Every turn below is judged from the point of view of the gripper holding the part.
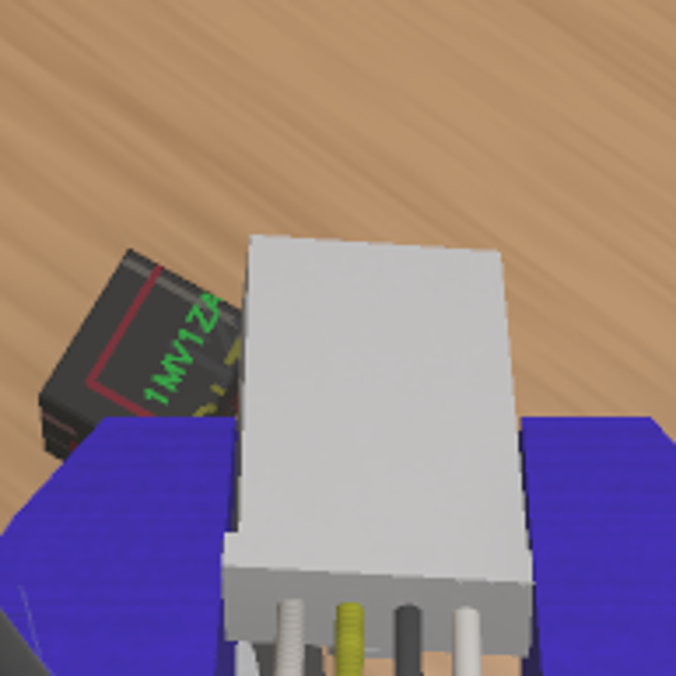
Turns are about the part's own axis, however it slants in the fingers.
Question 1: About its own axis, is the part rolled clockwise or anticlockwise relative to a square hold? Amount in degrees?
Clockwise, 6.6 degrees

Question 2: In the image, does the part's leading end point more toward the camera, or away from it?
Away

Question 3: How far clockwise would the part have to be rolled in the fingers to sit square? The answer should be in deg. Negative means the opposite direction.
-6.6
